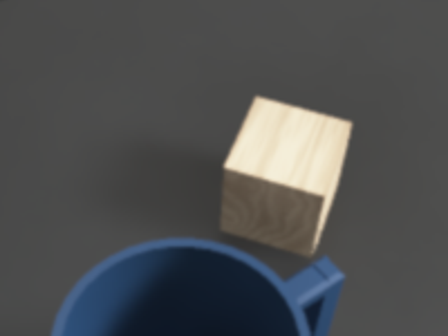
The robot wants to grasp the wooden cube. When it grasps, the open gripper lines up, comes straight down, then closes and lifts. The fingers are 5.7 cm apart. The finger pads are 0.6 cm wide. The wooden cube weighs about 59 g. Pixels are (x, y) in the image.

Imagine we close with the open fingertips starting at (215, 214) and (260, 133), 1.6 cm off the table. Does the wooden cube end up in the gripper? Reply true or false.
true
